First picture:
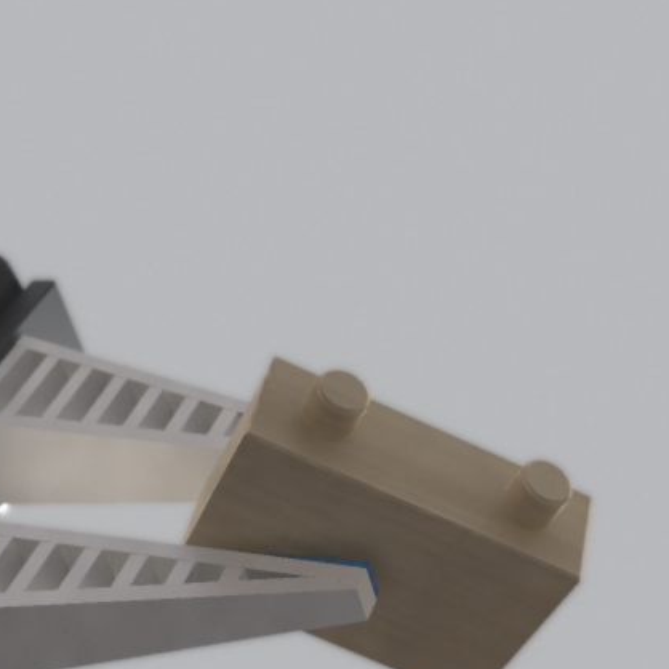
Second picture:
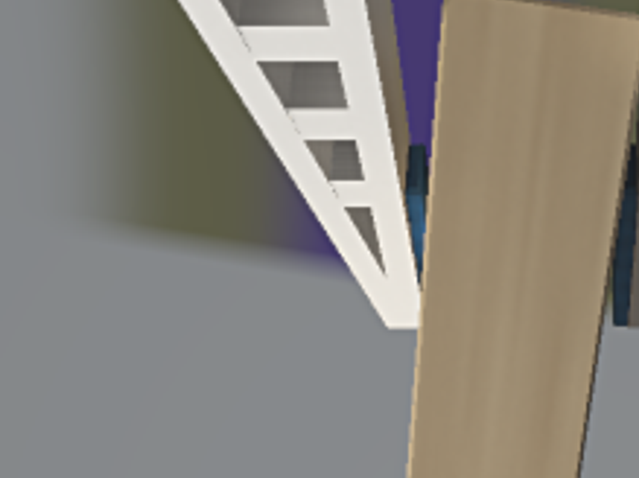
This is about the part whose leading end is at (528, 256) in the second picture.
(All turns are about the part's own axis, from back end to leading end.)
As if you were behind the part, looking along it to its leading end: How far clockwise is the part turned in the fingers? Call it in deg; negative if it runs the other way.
8
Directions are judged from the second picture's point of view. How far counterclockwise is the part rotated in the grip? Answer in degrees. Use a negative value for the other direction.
-8
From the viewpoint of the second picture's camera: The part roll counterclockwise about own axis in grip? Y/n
No
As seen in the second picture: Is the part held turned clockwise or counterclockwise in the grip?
Clockwise
